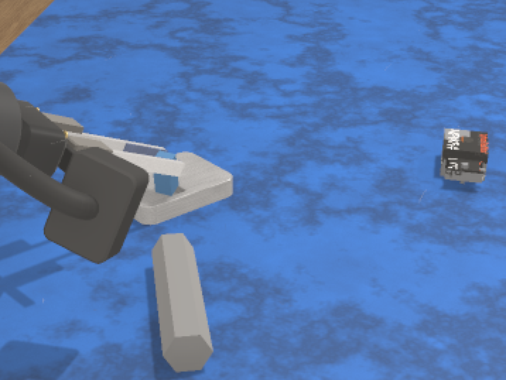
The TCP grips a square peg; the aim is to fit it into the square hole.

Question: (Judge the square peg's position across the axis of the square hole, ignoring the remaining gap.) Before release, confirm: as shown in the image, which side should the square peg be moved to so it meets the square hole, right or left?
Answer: Right
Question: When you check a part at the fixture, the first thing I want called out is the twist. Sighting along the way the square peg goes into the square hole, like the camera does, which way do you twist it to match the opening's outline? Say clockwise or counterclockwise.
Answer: clockwise
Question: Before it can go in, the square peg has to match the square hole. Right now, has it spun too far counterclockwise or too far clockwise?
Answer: counterclockwise
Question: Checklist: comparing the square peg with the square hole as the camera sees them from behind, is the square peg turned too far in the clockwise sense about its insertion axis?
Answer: No
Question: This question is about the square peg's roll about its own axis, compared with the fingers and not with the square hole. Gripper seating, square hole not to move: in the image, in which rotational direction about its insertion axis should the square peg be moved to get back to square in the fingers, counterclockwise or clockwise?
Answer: Clockwise
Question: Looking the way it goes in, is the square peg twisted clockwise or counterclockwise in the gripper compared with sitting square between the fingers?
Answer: It's twisted counterclockwise in the gripper.
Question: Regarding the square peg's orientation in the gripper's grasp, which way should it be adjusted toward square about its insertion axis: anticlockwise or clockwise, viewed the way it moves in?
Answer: Clockwise
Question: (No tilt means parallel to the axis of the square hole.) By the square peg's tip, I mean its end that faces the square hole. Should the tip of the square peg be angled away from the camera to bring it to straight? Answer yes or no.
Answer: no
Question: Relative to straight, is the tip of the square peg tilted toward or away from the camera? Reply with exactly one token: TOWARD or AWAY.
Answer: AWAY
